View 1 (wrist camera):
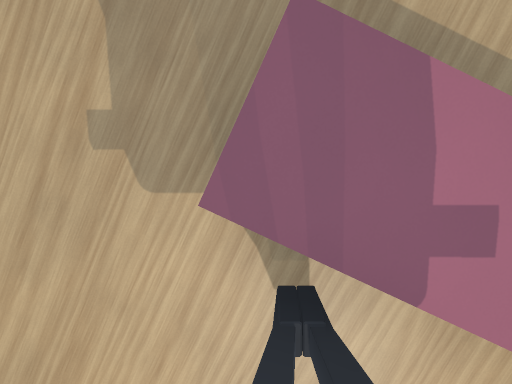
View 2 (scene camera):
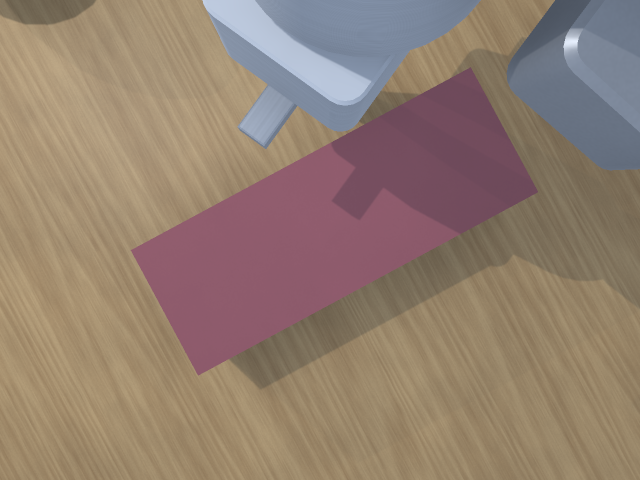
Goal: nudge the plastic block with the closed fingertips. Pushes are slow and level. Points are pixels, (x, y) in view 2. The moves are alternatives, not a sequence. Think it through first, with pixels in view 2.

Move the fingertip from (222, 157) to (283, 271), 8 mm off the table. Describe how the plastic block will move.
Center of mass: (333, 223)
Looking along the push, its line passes 34 mm right of the center of mass.
Pushing on the right turns it counterclockwise.
Answer: It slides, and turns counterclockwise by about 25° (seen from above).

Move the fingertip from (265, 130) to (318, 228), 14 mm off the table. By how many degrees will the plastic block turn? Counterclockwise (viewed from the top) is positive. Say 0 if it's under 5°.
Center of mass: (333, 223)
Looking along the push, its line passes 7 mm right of the center of mass.
Pushing on the right turns it counterclockwise.
Answer: 18

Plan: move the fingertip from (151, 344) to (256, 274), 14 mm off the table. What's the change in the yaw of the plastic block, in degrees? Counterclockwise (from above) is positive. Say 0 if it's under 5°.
Center of mass: (333, 223)
The line of the push goes through the center of mass.
That leaves almost no lever to turn it.
Answer: 0

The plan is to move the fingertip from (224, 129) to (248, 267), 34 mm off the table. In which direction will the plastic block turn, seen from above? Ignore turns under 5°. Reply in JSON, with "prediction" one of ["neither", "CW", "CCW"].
Center of mass: (333, 223)
Looking along the push, its line passes 43 mm right of the center of mass.
Pushing on the right turns it counterclockwise.
Answer: {"prediction": "CCW"}

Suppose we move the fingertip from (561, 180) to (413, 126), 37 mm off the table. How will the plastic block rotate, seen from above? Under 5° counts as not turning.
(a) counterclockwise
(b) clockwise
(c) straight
Center of mass: (333, 223)
Looking along the push, its line passes 54 mm right of the center of mass.
Pushing on the right turns it counterclockwise.
Answer: a

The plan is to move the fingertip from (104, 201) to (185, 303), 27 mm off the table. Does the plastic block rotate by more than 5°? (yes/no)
Center of mass: (333, 223)
Looking along the push, its line passes 80 mm right of the center of mass.
Pushing on the right turns it counterclockwise.
Answer: yes

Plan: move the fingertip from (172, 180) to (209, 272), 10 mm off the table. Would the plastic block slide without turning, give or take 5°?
Center of mass: (333, 223)
Looking along the push, its line passes 68 mm right of the center of mass.
Pushing on the right turns it counterclockwise.
Answer: No
